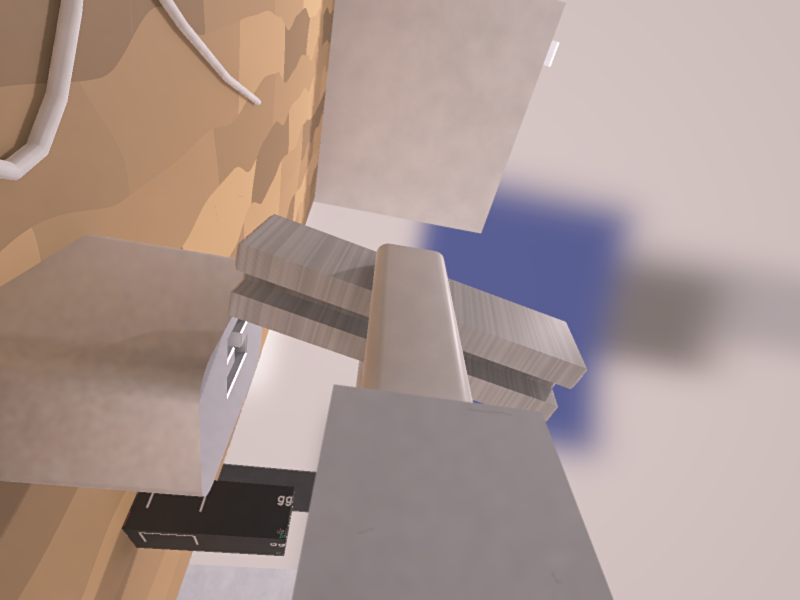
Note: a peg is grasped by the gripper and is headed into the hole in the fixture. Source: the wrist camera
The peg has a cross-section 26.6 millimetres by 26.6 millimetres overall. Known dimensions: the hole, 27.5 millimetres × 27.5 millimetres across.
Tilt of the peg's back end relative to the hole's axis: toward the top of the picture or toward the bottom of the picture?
down
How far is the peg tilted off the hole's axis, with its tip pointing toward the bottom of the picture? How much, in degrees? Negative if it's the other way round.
-11
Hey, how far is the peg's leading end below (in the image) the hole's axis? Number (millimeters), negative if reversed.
-31.0
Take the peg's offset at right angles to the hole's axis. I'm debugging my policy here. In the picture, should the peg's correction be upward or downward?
Downward
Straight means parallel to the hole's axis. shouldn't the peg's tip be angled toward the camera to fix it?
yes
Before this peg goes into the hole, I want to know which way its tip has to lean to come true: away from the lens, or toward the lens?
Toward the lens
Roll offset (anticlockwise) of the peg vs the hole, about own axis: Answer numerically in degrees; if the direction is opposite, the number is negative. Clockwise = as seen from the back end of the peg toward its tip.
2
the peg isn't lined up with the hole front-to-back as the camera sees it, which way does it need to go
back, away from the camera
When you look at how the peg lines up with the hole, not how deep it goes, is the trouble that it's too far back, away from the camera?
No
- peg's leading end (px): (248, 261)
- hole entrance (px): (238, 347)
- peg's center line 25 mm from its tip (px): (320, 287)
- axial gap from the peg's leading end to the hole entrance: 4.6 mm
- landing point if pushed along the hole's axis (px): (234, 259)
